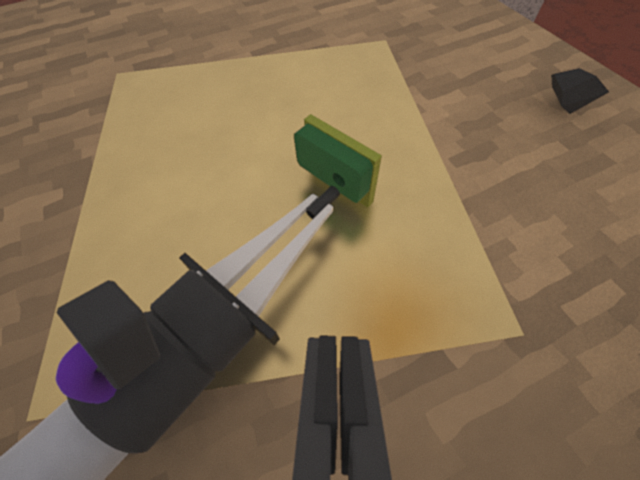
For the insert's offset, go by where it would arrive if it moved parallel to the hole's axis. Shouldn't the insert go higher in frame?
Yes
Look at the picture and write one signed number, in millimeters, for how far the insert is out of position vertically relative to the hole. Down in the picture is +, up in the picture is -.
+4 mm
